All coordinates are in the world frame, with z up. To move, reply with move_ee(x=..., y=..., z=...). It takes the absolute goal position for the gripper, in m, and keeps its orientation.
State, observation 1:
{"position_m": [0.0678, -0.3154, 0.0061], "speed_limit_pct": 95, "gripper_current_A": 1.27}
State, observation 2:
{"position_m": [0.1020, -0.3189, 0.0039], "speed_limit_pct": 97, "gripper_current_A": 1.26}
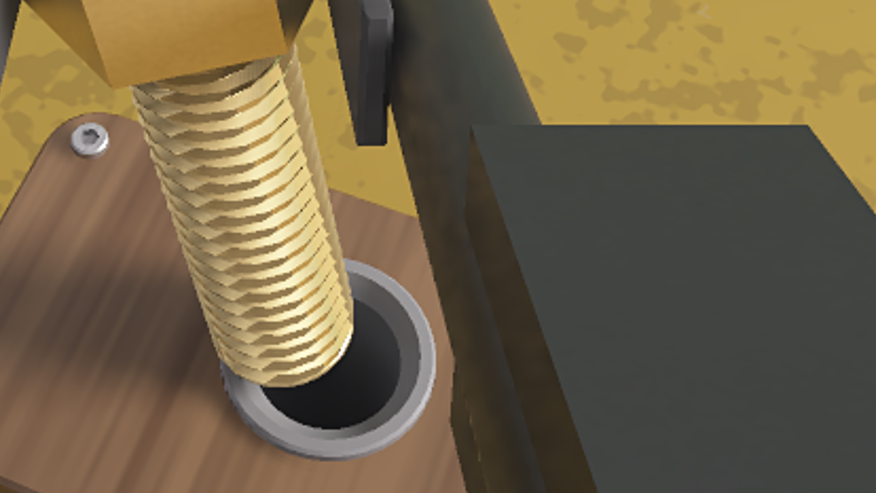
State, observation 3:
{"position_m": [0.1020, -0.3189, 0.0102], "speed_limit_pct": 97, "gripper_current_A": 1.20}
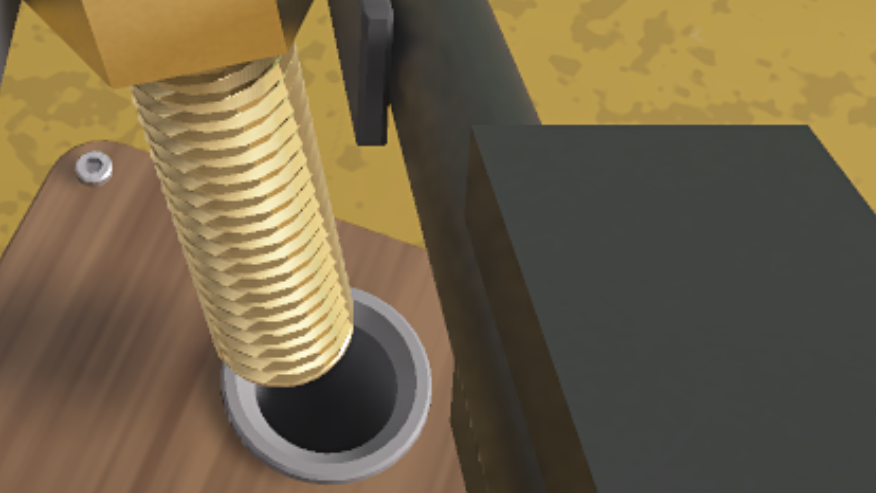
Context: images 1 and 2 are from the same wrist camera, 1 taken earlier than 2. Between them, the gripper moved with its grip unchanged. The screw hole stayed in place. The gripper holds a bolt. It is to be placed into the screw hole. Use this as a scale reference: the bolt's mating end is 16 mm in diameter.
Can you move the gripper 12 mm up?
move_ee(x=0.1020, y=-0.3189, z=0.0222)
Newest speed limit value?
97%
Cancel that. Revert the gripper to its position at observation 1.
move_ee(x=0.0678, y=-0.3154, z=0.0061)
